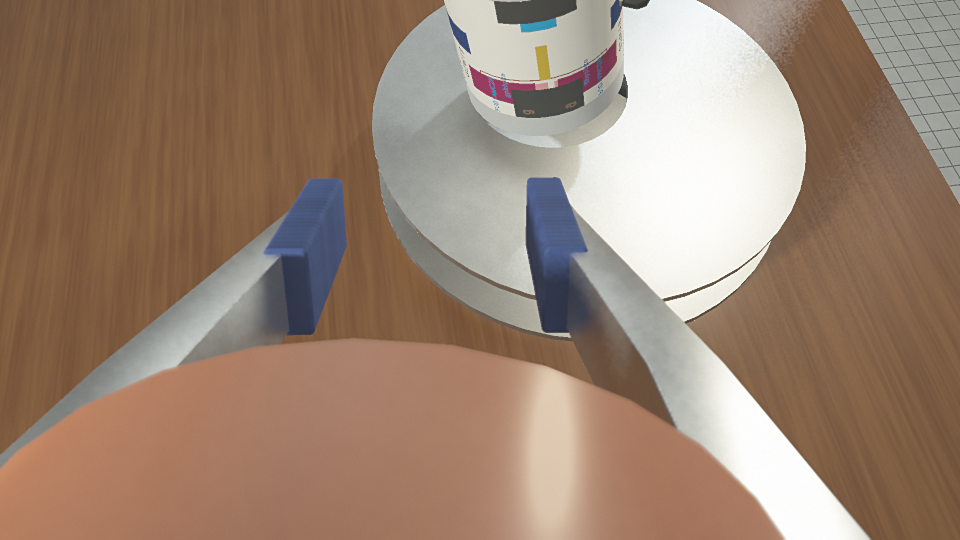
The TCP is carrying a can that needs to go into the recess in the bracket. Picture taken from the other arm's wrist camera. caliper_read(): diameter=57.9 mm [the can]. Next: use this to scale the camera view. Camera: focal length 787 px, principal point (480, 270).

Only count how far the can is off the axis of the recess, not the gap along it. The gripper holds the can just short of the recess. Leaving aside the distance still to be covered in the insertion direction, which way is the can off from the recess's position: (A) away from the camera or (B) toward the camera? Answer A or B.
B
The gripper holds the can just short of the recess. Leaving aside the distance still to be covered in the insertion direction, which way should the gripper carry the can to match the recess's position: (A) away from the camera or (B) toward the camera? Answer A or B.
A
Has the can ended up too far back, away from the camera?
No
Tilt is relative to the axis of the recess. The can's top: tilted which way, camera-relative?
Toward the camera.
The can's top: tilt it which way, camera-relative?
Away from the camera.
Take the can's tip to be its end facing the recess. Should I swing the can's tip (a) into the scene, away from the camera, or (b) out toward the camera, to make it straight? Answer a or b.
b
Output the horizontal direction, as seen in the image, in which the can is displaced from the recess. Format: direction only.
left
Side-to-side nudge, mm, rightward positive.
2 mm
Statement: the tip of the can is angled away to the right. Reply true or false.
true
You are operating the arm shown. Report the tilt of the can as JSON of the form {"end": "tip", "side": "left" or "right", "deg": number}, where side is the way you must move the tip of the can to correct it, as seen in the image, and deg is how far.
{"end": "tip", "side": "left", "deg": 10}
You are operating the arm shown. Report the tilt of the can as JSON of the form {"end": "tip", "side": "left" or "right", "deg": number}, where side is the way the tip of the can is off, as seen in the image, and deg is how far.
{"end": "tip", "side": "right", "deg": 10}
